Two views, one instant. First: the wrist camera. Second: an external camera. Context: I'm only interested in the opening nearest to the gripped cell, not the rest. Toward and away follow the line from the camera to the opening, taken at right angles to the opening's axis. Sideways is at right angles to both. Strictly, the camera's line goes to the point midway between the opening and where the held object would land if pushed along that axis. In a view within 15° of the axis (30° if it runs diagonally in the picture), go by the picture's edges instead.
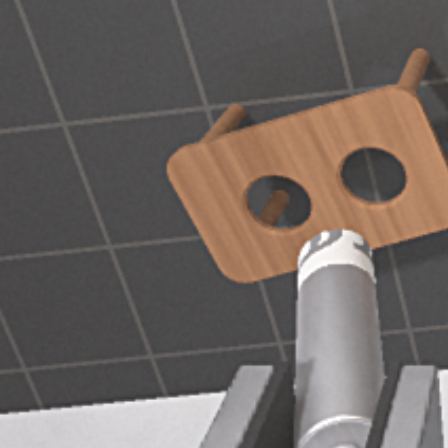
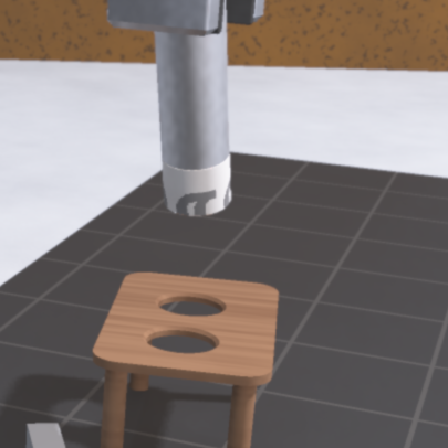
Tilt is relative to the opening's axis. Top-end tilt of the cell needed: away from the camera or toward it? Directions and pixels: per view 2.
The top end needs tilting 14.9° away from the camera.

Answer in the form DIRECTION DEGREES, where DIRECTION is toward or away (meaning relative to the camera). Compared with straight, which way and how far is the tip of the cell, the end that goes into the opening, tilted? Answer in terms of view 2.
away 14.9

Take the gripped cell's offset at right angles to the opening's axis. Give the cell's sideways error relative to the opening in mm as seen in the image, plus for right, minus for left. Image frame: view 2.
+1.1 mm

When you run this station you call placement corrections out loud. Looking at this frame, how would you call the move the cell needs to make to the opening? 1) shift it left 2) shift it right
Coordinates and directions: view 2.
1

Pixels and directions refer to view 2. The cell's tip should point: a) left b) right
a

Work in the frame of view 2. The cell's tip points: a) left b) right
b
